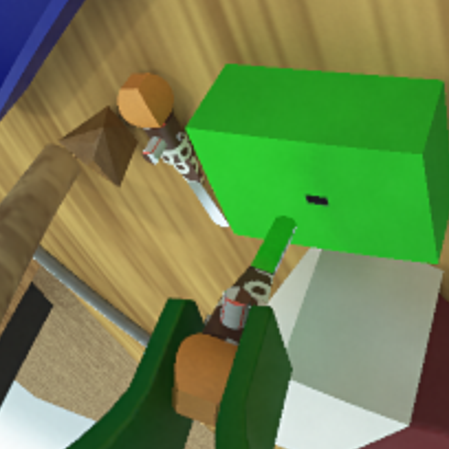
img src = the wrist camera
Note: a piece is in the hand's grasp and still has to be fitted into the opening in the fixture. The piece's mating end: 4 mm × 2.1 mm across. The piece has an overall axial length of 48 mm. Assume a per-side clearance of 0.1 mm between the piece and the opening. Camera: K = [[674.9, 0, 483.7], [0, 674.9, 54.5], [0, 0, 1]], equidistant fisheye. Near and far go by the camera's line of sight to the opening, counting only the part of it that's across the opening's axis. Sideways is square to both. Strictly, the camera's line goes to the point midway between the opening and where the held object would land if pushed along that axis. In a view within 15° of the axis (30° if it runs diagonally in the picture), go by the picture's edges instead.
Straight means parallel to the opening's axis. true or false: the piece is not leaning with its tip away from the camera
false
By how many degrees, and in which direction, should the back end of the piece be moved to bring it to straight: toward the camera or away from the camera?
22°, away from the camera
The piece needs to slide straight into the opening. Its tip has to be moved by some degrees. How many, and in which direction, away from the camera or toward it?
22 degrees, toward the camera.
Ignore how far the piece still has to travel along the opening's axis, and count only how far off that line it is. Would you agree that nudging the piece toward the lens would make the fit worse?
No
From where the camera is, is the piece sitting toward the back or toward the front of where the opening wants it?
back
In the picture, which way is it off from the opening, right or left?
left
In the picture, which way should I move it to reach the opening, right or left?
right
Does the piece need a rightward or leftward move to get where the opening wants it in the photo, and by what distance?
Rightward, 3.6 mm
